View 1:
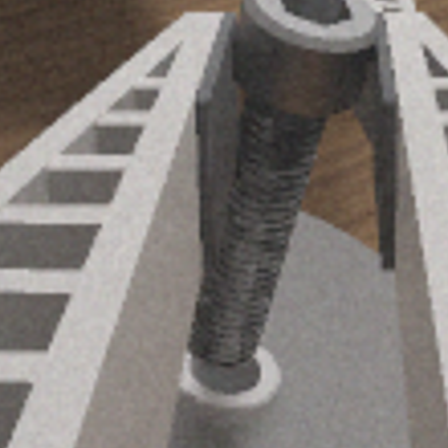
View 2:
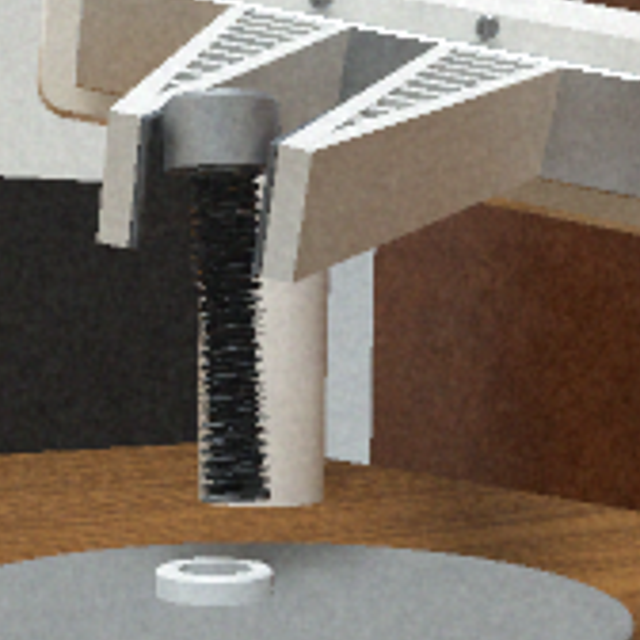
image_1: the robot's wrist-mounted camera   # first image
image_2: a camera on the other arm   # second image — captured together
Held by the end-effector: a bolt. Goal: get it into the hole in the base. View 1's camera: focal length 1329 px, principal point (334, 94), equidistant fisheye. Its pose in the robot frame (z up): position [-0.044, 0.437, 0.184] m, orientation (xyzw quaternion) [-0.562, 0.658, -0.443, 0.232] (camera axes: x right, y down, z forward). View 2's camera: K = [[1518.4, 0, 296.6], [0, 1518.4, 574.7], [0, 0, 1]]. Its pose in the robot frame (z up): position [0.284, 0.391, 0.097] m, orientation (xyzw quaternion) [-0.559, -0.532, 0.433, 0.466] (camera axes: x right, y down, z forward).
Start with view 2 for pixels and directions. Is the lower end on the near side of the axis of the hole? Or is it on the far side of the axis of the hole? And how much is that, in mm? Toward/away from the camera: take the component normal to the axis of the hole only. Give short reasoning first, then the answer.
View 2: lower end at (236, 500), hole at (214, 568)
View 1: lower end at (219, 345), hole at (225, 368)
Let g be the gap along the axis, d the offset away from view 2's camera, and s the offset to the right in view 2
s ≈ 2.8 mm
In view 2 it looks 9.2 mm out along the axis: 0.98 g + 0.19 d = 9.2
In view 1 it looks 2.9 mm out along the axis: 0.74 g - 0.64 d - 0.21 s = 2.9
Solving: g = 8.5 mm, d = 4.4 mm
Answer: Far side, 4.4 mm

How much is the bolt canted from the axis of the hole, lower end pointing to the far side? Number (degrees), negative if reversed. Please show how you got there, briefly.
If it were straight, the bolt would be seen about 82° from end-on
It's seen about 85° from end-on
Its tail end leans 85 - 82 = 3° to the far side, so its lower end points to the near side
Answer: -3

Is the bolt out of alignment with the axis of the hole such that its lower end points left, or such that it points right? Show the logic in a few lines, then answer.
Lower end at (236, 500)
50 mm back along its center line: (221, 118)
If it were straight, that would be at (237, 115)
The difference has a component of 15.9 px left
At about 7.71 px/mm, that's 15.9 / 7.71 = 2.1 mm
Its tail end leans asin(2.1 / 50) = 2° that way, so its lower end points right
Answer: Right

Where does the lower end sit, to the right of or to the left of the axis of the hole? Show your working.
Lower end at (236, 500), hole at (214, 568)
Gap along the axis ≈ 8.5 mm
Pushed straight in, it lands at (235, 562)
Its miss has a component of 20.9 px right
Scale that way ≈ 7.43 px/mm
Offset = 20.9 / 7.43 = 2.8 mm
Answer: Right

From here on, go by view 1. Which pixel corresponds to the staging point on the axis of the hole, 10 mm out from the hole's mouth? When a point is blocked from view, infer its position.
(235, 314)

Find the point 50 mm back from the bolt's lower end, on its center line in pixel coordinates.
(309, 24)

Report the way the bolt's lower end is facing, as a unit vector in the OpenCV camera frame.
[-0.25, 0.81, 0.53]

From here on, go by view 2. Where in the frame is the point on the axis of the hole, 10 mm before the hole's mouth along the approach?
(214, 493)

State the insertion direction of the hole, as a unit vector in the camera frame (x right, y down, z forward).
[-0.01, 0.98, 0.19]

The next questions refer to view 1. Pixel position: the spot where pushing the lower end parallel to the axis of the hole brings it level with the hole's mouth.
(211, 391)

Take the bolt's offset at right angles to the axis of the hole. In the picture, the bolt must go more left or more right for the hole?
More right
